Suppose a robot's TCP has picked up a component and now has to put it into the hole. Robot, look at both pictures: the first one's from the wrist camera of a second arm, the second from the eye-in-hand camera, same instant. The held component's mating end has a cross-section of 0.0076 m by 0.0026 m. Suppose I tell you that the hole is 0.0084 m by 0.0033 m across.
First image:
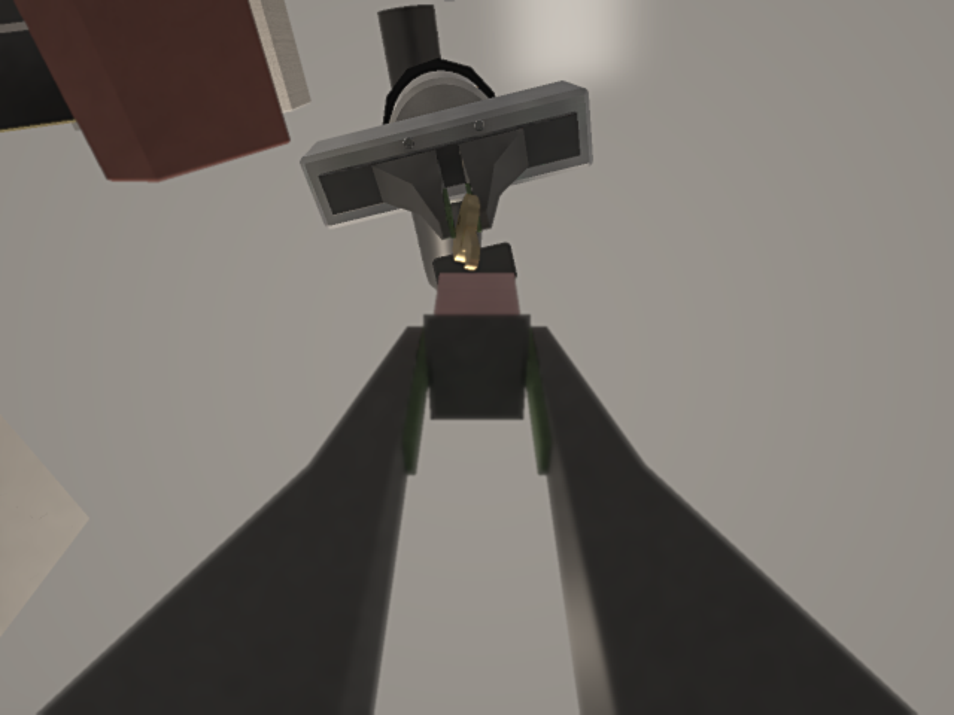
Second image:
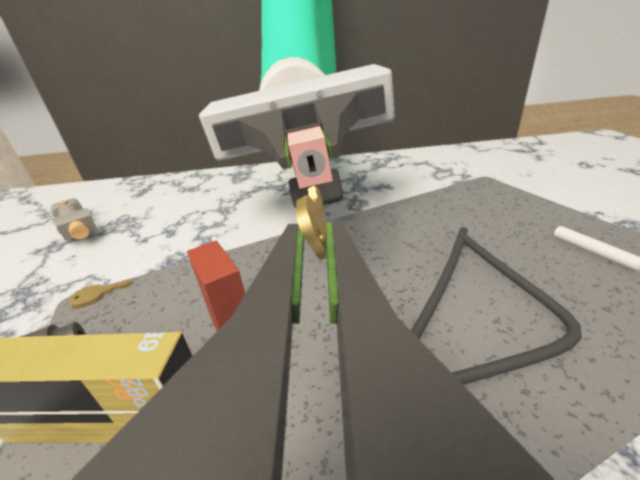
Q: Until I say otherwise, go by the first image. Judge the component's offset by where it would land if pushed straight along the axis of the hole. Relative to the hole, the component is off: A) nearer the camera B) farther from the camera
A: A
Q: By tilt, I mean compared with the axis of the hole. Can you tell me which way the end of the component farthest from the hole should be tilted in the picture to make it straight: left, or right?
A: Right
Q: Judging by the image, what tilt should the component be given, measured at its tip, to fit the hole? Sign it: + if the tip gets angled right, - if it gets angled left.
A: -6°
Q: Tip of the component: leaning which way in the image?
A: Right
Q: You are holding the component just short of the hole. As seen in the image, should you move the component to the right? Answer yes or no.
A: Yes
